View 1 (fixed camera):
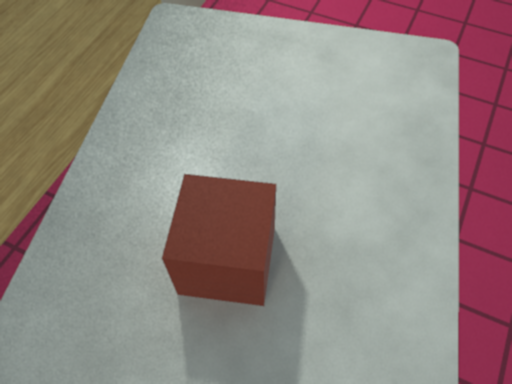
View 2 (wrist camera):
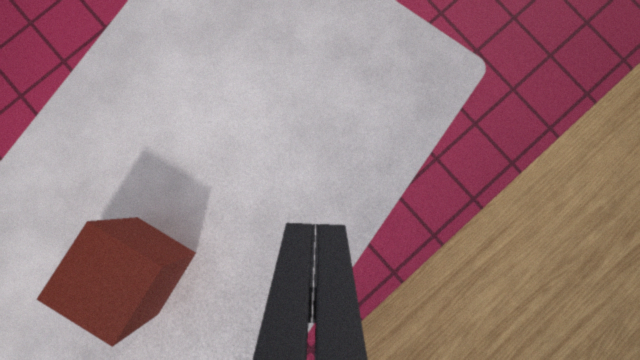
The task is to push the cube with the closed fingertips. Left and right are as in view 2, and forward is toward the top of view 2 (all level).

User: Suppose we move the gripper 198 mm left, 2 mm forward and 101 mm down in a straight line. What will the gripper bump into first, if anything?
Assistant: Nothing
